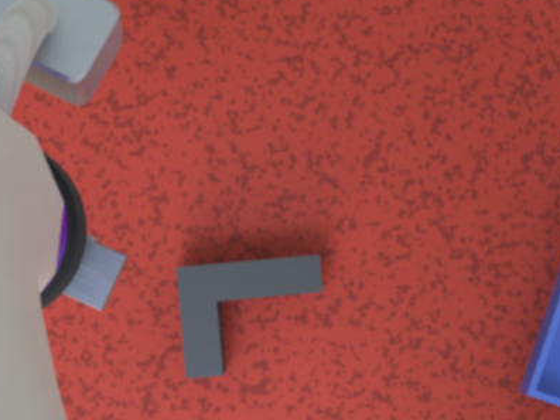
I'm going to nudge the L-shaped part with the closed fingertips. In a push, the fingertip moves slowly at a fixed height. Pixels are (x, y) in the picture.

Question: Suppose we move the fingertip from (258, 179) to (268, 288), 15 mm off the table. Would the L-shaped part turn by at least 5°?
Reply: Yes
